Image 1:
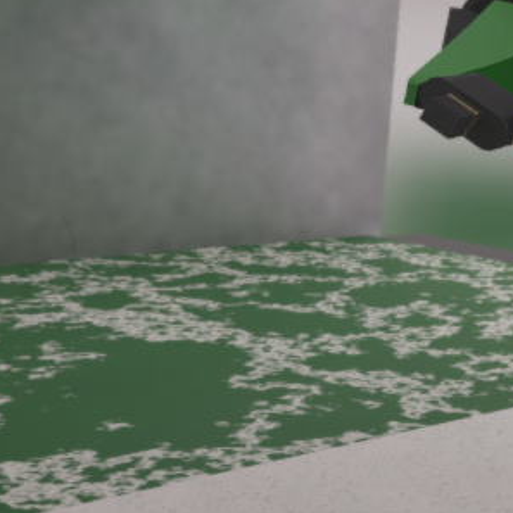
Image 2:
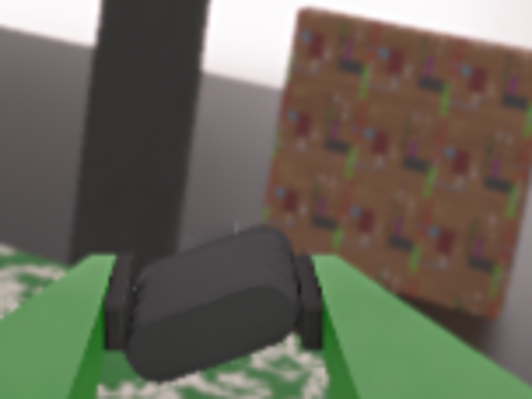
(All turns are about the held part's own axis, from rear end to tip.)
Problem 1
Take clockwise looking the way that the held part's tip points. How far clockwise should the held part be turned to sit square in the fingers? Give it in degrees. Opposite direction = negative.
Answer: 21

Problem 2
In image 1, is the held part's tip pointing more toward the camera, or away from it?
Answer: toward

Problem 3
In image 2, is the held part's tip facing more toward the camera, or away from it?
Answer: away

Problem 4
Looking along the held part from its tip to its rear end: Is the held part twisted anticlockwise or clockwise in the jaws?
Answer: clockwise

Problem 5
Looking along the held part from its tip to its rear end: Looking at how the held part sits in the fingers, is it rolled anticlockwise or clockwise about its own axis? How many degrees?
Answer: clockwise, 21°
